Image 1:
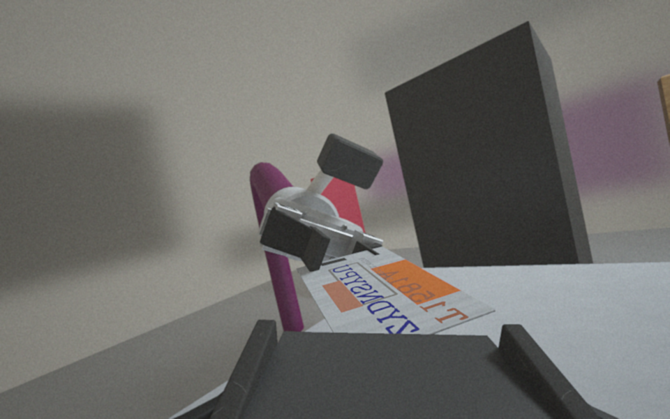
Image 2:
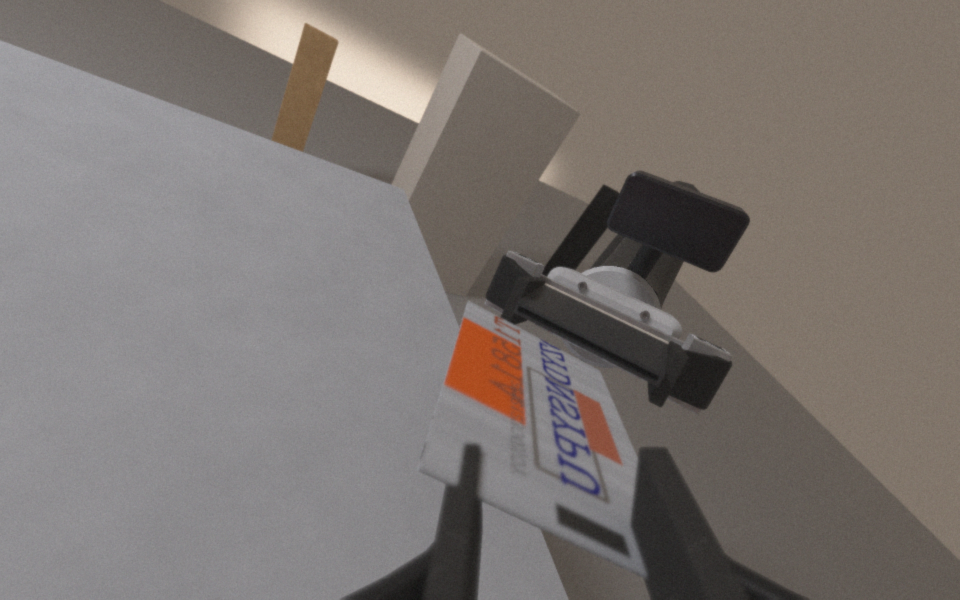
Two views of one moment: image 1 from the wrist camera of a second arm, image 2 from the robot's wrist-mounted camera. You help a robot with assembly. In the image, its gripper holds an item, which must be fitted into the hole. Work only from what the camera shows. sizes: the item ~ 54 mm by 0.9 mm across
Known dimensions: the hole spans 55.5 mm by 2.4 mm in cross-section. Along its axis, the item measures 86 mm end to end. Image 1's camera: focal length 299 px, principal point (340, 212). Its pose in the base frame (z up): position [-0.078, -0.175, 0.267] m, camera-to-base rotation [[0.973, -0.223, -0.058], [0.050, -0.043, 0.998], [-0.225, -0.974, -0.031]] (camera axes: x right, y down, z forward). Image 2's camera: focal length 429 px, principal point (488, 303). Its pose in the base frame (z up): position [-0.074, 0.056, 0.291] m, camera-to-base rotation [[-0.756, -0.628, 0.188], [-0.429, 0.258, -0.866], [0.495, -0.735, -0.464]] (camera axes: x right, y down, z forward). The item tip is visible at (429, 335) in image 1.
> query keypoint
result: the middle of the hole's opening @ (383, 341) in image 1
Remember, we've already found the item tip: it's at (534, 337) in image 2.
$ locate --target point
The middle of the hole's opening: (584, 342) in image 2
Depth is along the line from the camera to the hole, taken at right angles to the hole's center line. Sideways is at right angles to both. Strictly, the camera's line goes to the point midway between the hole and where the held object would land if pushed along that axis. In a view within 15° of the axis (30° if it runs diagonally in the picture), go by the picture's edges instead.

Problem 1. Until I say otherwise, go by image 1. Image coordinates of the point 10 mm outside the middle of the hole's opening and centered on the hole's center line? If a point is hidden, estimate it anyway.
(380, 325)
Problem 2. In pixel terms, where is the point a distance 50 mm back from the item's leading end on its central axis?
(366, 279)
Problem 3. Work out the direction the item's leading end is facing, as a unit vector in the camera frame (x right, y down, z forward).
[0.33, 0.15, -0.93]
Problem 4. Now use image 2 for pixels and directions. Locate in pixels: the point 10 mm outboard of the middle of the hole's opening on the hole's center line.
(578, 350)
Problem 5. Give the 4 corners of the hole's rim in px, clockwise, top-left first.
(519, 305), (659, 376), (656, 382), (517, 310)
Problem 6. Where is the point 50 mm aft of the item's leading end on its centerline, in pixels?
(546, 416)
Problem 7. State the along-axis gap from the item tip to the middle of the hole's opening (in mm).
10.2 mm
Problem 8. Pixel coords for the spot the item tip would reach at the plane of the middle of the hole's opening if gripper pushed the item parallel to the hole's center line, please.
(543, 329)
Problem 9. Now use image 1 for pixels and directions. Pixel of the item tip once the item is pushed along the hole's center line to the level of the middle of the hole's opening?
(438, 352)
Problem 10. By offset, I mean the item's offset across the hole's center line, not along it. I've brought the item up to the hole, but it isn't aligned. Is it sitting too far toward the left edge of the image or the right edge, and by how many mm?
The right edge, 13.7 mm
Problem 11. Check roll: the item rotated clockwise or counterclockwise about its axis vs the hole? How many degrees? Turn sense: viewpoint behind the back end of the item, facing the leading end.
clockwise, 9°
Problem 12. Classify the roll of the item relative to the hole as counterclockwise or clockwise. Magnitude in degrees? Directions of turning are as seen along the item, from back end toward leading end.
clockwise, 9°
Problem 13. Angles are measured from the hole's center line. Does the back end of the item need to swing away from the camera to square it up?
Yes
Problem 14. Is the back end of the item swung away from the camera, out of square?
No
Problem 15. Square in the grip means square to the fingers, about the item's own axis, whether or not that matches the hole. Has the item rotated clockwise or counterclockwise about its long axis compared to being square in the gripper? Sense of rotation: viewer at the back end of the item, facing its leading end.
clockwise
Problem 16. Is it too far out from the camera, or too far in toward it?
Too far out from the camera, 8.3 mm.
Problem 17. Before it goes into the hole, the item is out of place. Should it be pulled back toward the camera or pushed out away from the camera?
Pulled back
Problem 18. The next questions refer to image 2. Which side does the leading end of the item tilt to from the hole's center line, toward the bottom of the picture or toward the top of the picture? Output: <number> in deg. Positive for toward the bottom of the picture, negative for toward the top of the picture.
-4
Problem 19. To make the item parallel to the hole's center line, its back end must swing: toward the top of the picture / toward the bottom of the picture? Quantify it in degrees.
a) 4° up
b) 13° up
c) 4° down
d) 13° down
a
